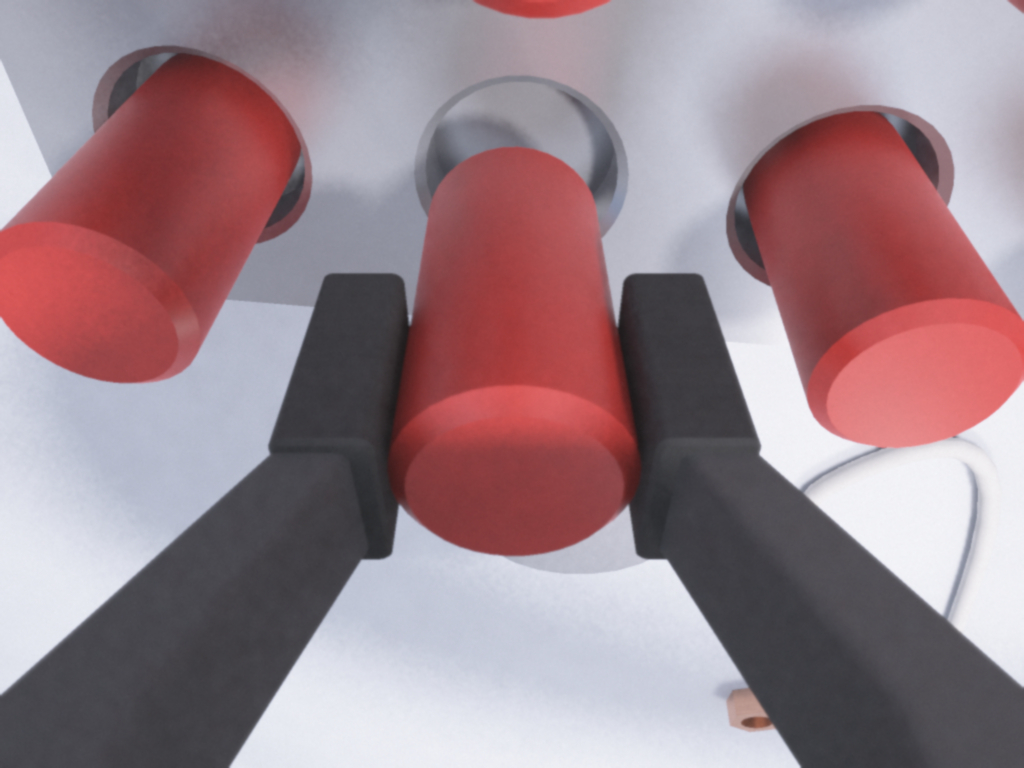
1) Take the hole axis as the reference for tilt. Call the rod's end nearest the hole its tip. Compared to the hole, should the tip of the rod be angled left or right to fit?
Right.

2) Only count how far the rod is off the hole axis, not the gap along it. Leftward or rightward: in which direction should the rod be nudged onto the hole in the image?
Rightward

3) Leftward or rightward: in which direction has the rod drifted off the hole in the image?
Leftward

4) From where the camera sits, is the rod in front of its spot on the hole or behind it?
behind

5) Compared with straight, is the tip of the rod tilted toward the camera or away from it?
The tip is tilted 3° away from the camera.
